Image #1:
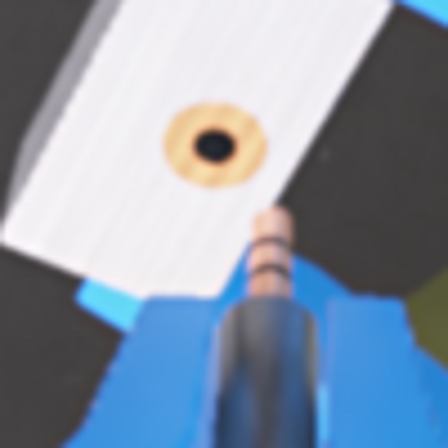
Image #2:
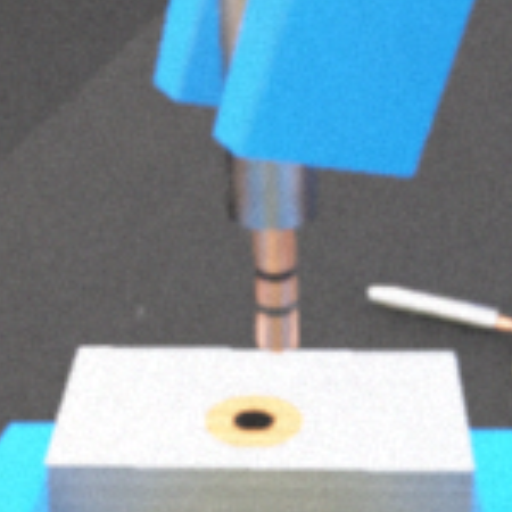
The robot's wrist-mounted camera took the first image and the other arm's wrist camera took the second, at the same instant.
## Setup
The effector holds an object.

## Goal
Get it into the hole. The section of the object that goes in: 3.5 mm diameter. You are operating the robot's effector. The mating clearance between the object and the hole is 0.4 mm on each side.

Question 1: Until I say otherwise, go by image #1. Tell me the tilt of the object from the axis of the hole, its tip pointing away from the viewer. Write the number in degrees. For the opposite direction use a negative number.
-3
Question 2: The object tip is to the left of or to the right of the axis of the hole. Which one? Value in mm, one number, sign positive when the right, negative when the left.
6
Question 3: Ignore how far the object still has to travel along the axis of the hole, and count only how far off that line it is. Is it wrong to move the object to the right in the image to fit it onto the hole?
Yes
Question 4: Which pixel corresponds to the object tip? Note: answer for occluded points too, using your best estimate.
(271, 219)
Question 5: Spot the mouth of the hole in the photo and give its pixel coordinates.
(215, 145)
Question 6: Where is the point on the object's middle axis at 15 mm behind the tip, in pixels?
(268, 341)
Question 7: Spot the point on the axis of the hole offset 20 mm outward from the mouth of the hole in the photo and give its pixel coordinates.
(199, 286)
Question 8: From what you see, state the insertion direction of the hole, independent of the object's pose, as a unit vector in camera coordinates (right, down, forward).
[0.00, -0.44, 0.90]
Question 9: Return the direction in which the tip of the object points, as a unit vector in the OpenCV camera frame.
[-0.02, -0.48, 0.88]
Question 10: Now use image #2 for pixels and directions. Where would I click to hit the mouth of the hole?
(253, 420)
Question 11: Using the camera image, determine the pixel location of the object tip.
(278, 347)
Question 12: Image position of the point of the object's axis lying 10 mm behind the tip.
(274, 249)
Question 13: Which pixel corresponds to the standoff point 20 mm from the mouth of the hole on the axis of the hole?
(253, 232)
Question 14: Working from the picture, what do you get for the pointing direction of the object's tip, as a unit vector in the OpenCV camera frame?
[0.03, 0.92, 0.39]
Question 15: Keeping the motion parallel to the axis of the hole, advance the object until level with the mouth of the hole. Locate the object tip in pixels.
(277, 450)
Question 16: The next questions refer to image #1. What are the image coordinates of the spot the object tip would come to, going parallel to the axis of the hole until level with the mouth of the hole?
(275, 146)
